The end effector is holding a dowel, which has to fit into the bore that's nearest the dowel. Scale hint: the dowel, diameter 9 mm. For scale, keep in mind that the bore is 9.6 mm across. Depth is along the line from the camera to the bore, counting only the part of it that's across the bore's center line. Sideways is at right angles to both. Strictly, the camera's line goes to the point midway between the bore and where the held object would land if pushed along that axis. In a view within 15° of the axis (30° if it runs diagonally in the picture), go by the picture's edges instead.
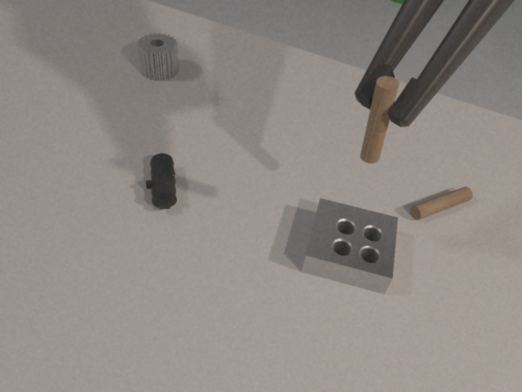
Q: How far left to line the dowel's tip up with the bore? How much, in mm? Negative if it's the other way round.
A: 0
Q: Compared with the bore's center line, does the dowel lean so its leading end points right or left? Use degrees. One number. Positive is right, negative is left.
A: 3.5
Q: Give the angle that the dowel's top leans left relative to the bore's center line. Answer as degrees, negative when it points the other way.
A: 3.5
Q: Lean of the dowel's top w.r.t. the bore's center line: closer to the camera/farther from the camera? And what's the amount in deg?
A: closer, 3.4°
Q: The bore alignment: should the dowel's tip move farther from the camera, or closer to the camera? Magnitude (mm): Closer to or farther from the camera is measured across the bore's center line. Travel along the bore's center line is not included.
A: closer, 4 mm
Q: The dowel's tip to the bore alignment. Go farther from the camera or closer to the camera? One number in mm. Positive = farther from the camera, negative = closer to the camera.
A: -4
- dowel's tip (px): [369, 156]
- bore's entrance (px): [346, 226]
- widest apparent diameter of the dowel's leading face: 20 px
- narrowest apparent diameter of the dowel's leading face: 13 px
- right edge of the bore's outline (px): [354, 229]
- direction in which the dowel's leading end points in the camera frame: [0.00, 0.66, 0.76]
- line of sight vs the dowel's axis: 47.2°
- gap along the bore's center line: 48 mm
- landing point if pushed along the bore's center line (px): [347, 221]
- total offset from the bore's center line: 4 mm
